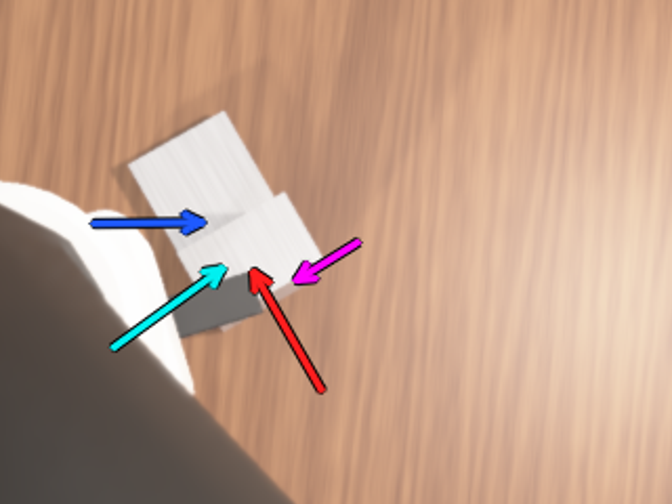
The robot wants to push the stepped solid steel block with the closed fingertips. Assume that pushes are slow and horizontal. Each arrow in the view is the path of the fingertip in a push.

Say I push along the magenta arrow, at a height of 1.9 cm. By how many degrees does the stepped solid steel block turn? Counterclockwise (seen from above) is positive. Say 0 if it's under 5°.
-28
